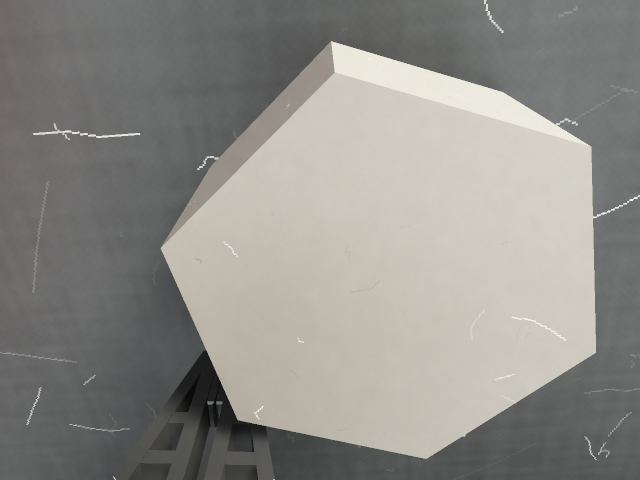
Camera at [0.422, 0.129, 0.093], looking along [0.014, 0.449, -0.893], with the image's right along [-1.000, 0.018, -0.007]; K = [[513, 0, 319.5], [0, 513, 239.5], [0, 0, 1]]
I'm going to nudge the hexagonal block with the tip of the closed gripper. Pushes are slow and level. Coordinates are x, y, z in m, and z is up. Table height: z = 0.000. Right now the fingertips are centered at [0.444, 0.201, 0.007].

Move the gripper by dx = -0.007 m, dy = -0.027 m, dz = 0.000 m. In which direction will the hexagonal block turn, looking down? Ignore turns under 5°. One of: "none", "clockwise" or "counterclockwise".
clockwise

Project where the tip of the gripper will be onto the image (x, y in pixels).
[250, 251]

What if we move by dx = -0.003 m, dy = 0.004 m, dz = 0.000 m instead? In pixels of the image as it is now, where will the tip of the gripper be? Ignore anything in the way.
[243, 376]
